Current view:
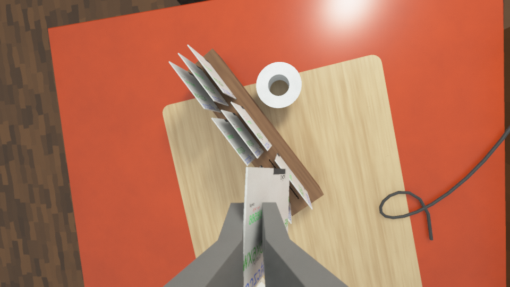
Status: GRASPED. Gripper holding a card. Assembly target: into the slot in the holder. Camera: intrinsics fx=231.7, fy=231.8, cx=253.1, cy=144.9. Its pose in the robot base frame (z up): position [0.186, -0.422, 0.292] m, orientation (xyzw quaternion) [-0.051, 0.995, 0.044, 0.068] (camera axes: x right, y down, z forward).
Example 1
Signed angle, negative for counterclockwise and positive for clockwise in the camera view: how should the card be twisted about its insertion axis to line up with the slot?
-37°

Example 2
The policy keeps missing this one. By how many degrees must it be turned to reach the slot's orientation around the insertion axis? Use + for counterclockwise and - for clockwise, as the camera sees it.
37°

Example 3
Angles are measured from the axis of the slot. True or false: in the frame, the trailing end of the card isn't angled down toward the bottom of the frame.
True

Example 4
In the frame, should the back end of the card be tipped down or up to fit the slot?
down

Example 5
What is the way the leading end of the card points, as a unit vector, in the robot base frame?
[-0.23, 0.16, -0.96]

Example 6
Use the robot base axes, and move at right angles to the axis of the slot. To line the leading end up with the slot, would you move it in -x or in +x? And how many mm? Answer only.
+x, 4.1 mm

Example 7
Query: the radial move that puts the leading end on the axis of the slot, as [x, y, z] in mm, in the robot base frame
[4.1, -0.4, 0.0]

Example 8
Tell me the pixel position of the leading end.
(288, 205)

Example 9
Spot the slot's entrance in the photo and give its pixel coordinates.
(283, 179)

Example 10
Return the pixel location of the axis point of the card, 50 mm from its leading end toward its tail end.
(269, 217)

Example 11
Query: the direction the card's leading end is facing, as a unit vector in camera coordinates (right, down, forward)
[0.35, 0.10, 0.93]

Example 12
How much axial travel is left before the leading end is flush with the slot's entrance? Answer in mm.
Unclear when looking along the axis: probably 67 to 94 mm. A look from the side would help.

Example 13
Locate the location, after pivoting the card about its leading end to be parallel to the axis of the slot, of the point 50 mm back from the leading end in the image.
(288, 236)

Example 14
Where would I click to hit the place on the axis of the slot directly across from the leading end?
(282, 203)

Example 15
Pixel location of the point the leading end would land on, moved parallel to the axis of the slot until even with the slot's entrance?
(287, 179)
